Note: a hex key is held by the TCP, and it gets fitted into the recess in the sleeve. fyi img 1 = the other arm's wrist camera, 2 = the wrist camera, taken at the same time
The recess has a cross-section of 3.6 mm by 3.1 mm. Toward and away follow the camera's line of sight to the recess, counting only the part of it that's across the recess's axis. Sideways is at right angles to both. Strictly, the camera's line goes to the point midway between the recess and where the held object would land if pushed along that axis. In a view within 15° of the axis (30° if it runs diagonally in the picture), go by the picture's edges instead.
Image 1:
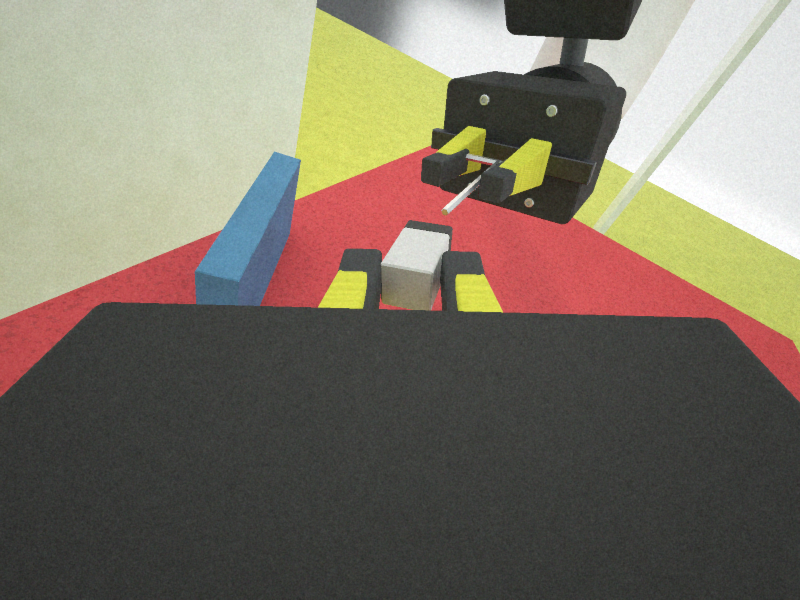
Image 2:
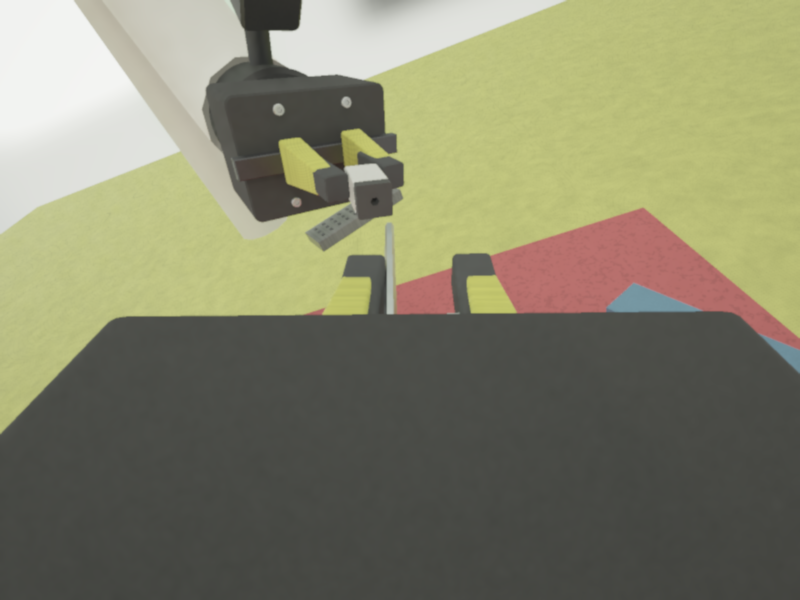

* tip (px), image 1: (444, 212)
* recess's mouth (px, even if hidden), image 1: (429, 242)
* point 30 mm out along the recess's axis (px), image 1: (448, 204)
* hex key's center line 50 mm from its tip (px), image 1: (494, 166)
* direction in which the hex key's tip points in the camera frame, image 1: [-0.51, 0.56, -0.66]
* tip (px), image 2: (389, 225)
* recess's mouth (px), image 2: (374, 201)
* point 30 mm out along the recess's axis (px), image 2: (395, 234)
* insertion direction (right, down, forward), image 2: [-0.30, -0.56, 0.78]
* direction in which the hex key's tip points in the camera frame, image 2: [-0.05, -0.55, 0.83]
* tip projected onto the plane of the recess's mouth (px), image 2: (374, 201)
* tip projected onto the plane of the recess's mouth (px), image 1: (429, 242)
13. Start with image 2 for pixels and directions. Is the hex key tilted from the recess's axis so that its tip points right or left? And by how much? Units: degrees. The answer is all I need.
right, 12 degrees
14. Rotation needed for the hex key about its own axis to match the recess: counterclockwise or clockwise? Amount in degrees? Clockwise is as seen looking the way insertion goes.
Can't tell exactly from this view: somewhere between 20 degrees clockwise and 8 degrees counterclockwise. A closer look or another angle would help.
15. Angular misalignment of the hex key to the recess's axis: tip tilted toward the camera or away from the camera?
away
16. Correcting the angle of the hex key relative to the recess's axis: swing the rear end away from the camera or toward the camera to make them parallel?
away
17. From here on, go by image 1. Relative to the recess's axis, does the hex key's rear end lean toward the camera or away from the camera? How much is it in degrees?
toward, 7 degrees
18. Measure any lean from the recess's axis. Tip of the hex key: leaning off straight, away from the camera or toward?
Away
